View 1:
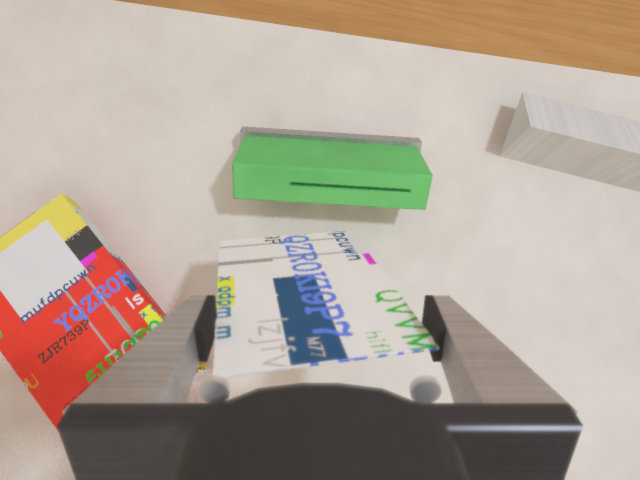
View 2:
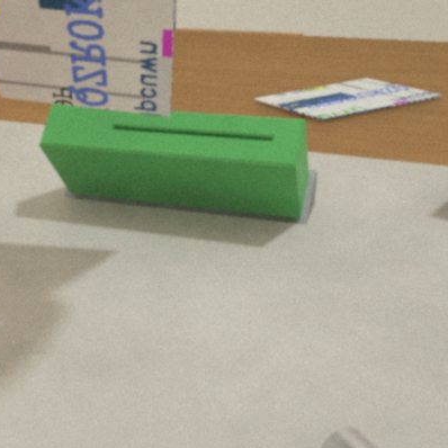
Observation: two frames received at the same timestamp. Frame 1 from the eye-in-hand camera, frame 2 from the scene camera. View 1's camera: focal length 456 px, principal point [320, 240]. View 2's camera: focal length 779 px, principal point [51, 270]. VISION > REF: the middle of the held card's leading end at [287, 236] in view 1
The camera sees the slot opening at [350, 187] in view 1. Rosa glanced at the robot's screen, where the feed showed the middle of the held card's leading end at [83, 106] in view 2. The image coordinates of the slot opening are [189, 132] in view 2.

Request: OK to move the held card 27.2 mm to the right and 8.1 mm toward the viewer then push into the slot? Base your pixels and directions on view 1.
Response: No. Swing the held card's back end 11 degrees to the left and 10 degrees away from the viewer, pivoting on its tip. Turn it 4 degrees clockwise, as seen from its back end. Then make that move, and guide it straight in.
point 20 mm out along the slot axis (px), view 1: [353, 207]
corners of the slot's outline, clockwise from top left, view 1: [292, 183], [408, 190], [407, 192], [292, 185]
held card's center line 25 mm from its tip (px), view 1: [295, 260]
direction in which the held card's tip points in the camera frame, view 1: [-0.18, -0.35, 0.92]
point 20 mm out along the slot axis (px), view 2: [178, 99]
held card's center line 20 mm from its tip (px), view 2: [78, 59]
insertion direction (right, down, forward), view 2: [0.32, 0.36, 0.88]
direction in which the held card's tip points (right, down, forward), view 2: [0.11, 0.49, 0.87]
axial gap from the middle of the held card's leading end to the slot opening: 29.3 mm
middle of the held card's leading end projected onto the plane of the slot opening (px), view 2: [107, 152]
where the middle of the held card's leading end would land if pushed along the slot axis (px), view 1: [291, 204]
